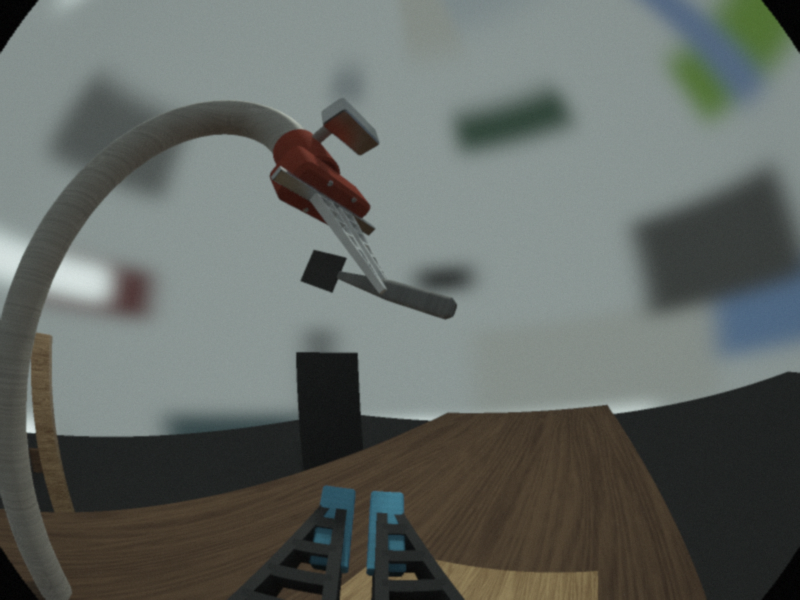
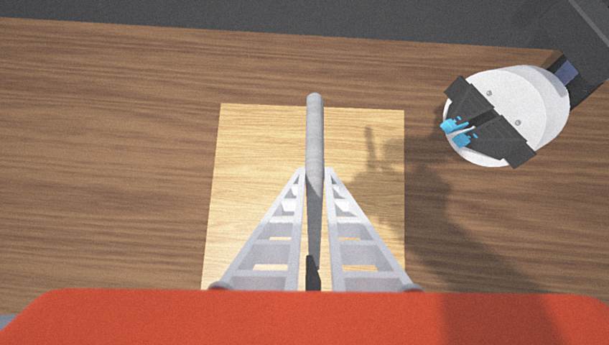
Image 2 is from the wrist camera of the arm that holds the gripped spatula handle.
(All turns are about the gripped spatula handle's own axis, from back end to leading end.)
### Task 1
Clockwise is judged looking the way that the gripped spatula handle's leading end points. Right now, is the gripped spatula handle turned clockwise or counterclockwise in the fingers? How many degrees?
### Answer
Counterclockwise, 7°
